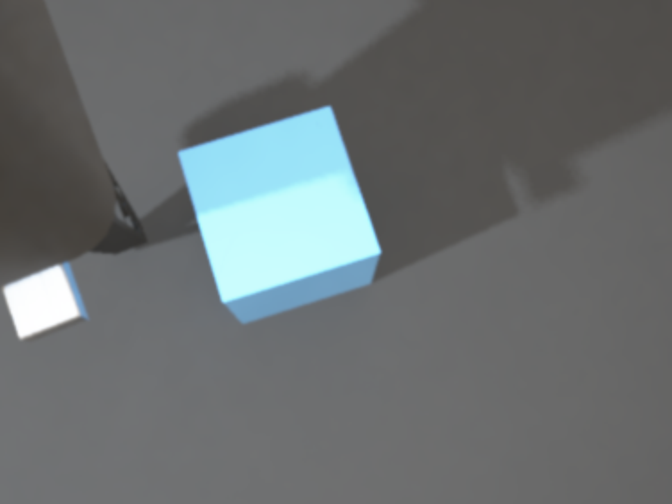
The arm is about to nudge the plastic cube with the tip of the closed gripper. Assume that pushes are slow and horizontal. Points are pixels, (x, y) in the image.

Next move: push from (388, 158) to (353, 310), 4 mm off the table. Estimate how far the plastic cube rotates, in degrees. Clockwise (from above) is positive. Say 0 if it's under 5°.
24
